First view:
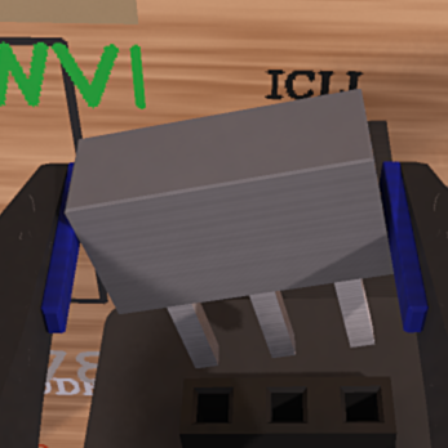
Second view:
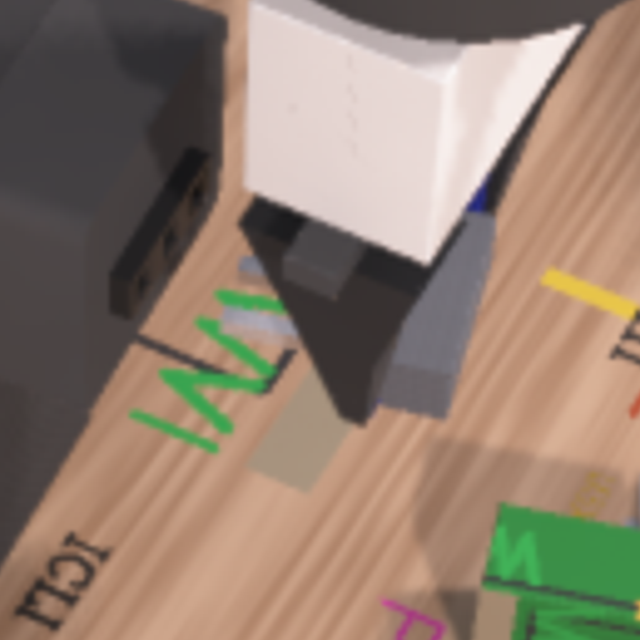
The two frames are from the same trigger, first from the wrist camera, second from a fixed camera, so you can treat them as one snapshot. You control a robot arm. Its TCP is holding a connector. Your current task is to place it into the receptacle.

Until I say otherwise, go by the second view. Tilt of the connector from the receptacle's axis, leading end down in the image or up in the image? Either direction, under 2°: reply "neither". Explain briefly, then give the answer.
Leading end at (239, 268)
30 mm back along its center line: (402, 303)
If it were straight, that would be at (394, 324)
The difference has a component of 22.5 px up in the image
At about 5.7 px/mm, that's 22.5 / 5.7 = 3.9 mm
Its rear end leans asin(3.9 / 30) = 7° that way, so its leading end points down in the image
Answer: down

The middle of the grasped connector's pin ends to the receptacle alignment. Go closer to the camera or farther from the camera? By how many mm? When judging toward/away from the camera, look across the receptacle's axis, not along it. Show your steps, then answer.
The second view: leading end at (239, 268), receptacle at (171, 236)
The first view: leading end at (283, 346), receptacle at (286, 404)
Let g be the gap along the axis, d the offset away from the second view's camera, and s the offset downward in the second view
s ≈ 1.2 mm
In the second view it looks 13.2 mm out along the axis: 0.96 g + 0.27 d = 13.2
In the first view it looks -0.1 mm across the axis (right is positive): -0.61 d + 0.79 s = -0.1
Solving: g = 13.3 mm, d = 1.7 mm
Answer: 1.7 mm closer

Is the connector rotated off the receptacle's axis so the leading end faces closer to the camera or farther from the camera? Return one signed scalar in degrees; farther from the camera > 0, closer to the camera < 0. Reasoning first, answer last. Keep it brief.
If it were straight, the connector would be seen about 76° from end-on
It's seen about 82° from end-on
Its rear end leans 82 - 76 = 6° farther from the camera, so its leading end points closer to the camera
Answer: -6

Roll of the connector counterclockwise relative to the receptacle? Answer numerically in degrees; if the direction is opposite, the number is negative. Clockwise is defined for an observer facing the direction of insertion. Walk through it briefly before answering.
Across its leading end, its midline runs from (219, 326) to (258, 211)
Matched to the receptacle, that would run from (219, 325) to (258, 212)
So it's rolled about 2° counterclockwise
Answer: +2

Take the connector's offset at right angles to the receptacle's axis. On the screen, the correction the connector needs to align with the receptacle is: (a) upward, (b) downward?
(a) upward

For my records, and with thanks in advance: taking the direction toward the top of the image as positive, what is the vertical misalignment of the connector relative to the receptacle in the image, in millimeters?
-1.2 mm
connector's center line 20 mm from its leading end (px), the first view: (255, 264)
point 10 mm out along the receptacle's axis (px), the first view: (285, 369)
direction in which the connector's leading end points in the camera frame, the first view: [0.23, 0.72, 0.66]
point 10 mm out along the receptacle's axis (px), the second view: (222, 255)
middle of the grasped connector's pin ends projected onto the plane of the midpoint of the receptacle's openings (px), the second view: (172, 244)
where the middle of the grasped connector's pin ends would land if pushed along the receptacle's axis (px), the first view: (285, 393)
